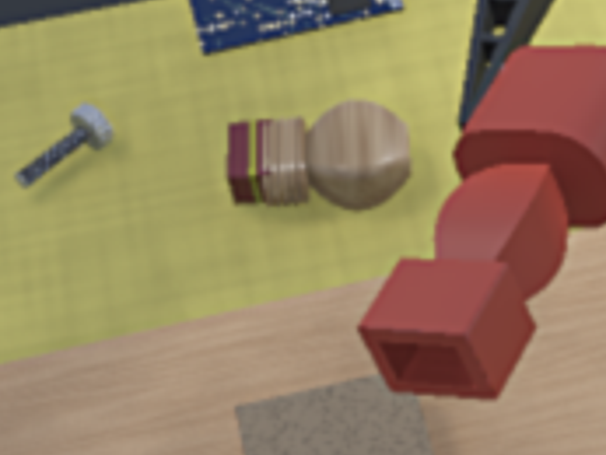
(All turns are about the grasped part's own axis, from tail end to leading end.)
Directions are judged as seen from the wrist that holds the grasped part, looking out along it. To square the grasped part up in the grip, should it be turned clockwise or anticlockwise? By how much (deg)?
Anticlockwise, 10°

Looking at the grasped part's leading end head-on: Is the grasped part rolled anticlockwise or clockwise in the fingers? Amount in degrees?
Anticlockwise, 10°

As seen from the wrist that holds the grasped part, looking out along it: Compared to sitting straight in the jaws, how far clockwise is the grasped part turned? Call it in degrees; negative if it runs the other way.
+10
